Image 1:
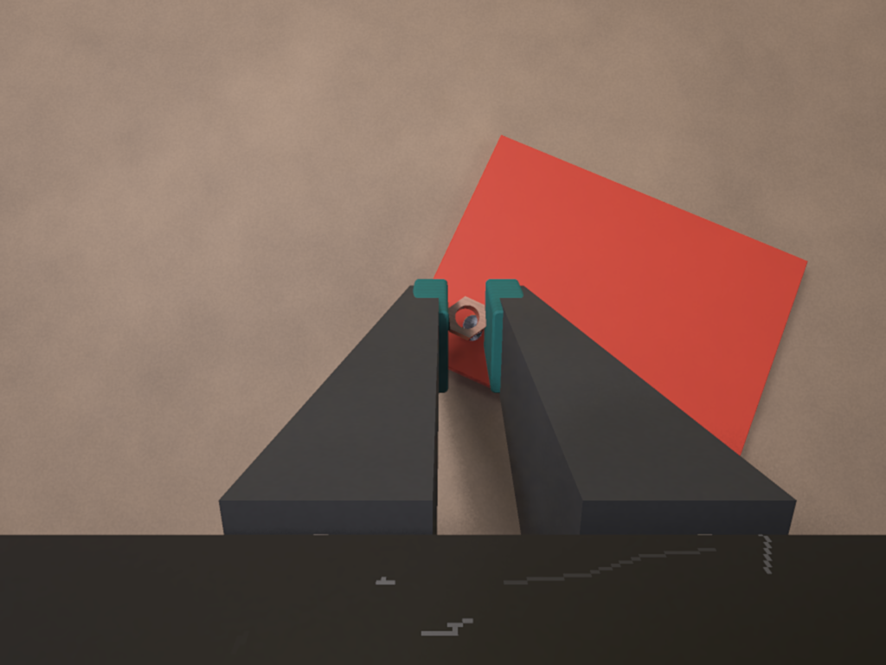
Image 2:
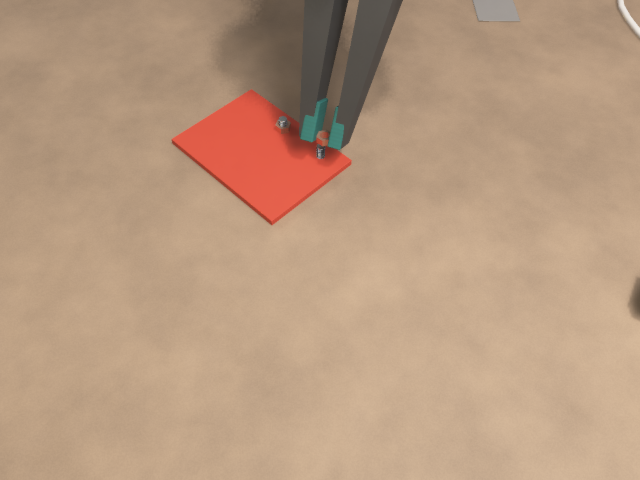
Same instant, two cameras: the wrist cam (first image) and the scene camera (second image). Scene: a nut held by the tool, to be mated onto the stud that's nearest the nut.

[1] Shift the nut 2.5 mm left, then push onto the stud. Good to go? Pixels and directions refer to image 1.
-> Not yet. That move goes the wrong way. Tilt the nut's back end 4.0° left, pivoting on its bottom. Move the nut 2.5 mm right. Then slide it straight on.

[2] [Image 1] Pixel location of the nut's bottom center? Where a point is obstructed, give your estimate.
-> [465, 320]

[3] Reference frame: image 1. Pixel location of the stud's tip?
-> [473, 324]

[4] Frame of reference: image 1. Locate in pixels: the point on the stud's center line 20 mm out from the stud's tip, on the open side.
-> [477, 308]

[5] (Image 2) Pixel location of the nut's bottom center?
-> [324, 141]

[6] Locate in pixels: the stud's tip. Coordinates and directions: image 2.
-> [320, 146]

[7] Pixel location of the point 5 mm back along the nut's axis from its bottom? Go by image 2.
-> [324, 135]

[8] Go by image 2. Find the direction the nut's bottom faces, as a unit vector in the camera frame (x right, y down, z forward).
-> [0.03, 0.62, 0.78]

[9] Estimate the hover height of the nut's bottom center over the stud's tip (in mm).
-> 5.6 mm

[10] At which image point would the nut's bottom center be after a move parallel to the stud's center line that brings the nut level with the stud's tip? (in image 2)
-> [324, 147]

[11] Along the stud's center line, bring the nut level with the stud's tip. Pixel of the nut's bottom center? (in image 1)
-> [464, 324]
